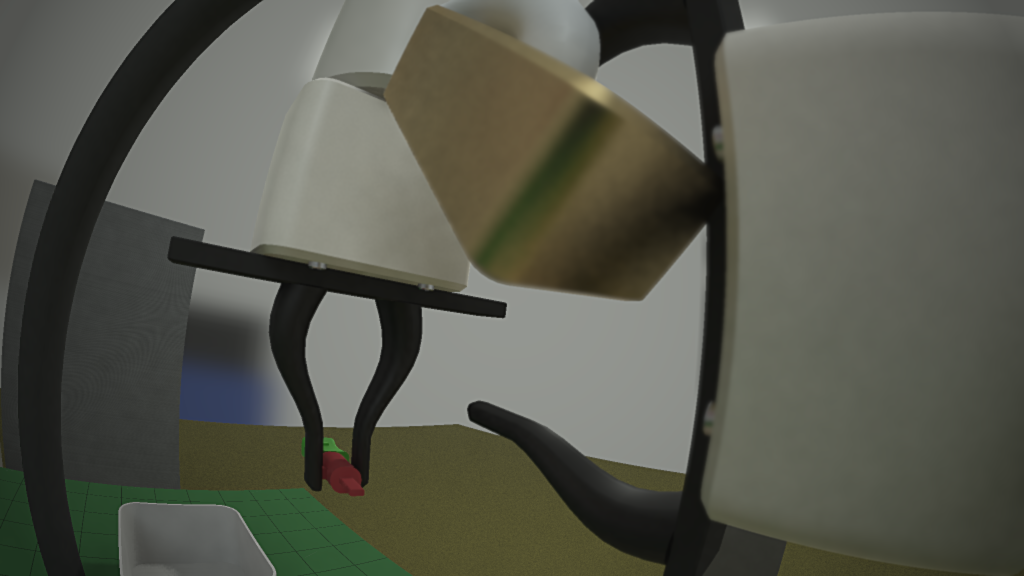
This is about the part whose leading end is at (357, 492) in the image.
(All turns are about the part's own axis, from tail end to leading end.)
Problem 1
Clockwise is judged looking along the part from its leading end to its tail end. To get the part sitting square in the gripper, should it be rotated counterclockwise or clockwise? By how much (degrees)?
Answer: 2° counterclockwise
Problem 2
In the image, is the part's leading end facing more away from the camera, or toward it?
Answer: Toward
